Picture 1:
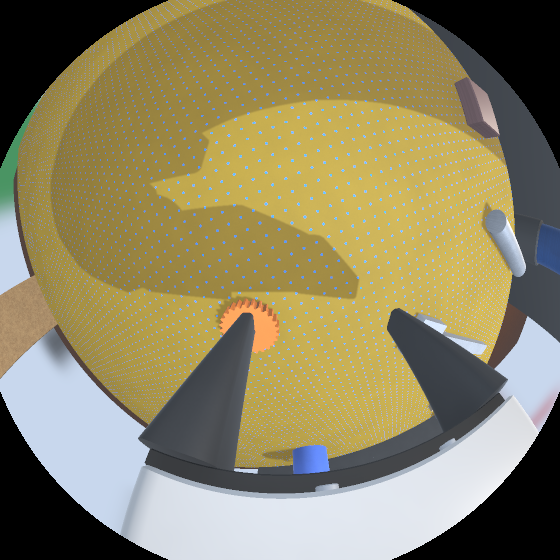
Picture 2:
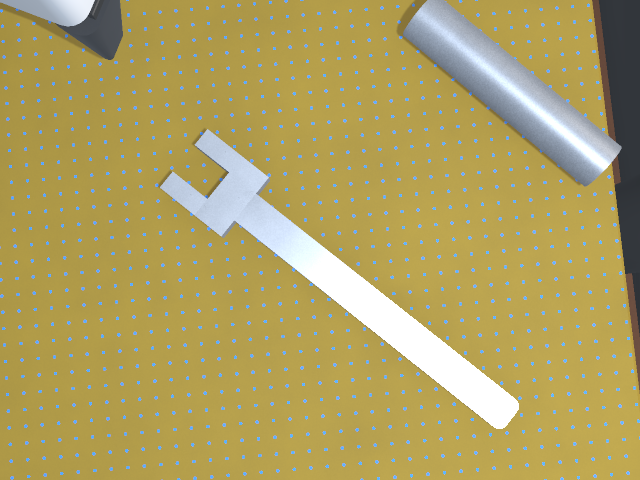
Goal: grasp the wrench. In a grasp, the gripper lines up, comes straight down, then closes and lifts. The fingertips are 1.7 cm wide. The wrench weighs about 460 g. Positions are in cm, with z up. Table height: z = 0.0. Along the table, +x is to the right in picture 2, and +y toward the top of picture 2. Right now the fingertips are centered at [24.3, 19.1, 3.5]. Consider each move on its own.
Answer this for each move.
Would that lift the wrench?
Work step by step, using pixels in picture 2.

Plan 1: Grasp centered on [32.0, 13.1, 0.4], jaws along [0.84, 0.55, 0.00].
Open fingertips: [124, 176] and [247, 98]
Their height above the table: 0.4 cm
Way in: clear.
The fingers overlap it by 0.8 cm from their tips.
They meet a corner or a slope.
That's too steep for friction to hold.
Answer: No.

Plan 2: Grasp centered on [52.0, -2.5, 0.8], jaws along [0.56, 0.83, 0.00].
Open fingertips: [499, 475] and [580, 348]
Their height above the table: 0.8 cm
Way in: clear.
Between the pads: nothing. They close 0.3 cm to the side of it.
Answer: No.

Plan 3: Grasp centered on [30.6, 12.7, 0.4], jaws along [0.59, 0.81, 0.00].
Open fingertips: [116, 201] and [204, 85]
Their height above the table: 0.4 cm
Way in: clear.
Between the pads: nothing. They close 0.8 cm to the side of it.
Answer: No.
